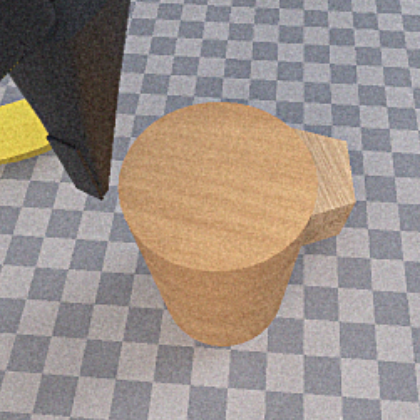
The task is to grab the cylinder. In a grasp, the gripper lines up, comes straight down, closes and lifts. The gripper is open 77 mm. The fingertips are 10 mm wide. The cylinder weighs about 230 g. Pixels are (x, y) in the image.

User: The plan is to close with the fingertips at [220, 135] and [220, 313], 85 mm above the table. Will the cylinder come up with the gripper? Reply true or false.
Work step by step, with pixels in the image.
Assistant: Way in: clear.
The fingers overlap it by 25 mm from their tips.
Width at the pads: 65 mm
Once gripped, the pads press on it head-on.
Weight: about 230 g
Center of mass: [221, 246], 0 mm horizontally from the middle of where it's gripped
The pads can hold that.
Answer: true
